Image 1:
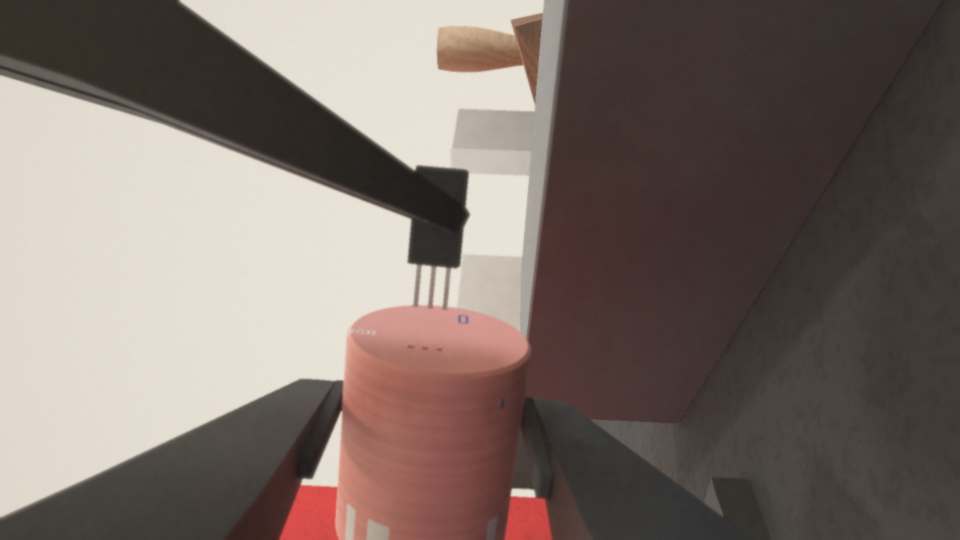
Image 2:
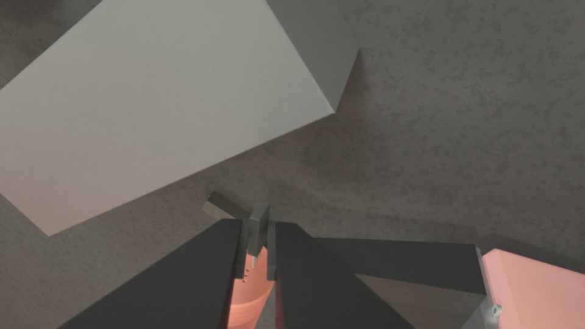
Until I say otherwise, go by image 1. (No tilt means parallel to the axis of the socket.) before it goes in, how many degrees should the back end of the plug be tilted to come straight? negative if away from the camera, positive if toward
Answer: +12°
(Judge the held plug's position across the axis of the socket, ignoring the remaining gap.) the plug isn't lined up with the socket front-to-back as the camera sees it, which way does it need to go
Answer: back, away from the camera
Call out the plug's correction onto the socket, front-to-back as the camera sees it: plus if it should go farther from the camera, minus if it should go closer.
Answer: +1.7 mm
